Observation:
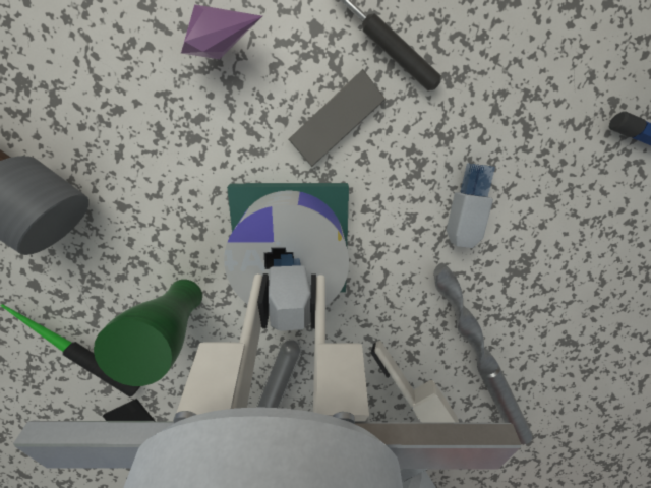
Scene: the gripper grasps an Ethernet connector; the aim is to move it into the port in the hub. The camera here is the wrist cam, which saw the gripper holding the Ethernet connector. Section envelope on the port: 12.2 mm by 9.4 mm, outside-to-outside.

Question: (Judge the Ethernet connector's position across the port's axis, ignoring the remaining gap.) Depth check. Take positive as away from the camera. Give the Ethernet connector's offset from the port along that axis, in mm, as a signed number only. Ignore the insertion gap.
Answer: +1.2

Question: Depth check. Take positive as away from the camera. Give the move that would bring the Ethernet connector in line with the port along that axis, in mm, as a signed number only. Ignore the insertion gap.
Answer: -1.2

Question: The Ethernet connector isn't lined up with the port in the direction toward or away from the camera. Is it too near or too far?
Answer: Too far

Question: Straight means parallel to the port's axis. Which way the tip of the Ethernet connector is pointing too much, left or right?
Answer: It points too much to the left.

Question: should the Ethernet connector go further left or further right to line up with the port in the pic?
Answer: further left

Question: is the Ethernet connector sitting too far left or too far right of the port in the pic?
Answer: too far right

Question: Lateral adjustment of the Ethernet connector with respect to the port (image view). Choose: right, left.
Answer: Left
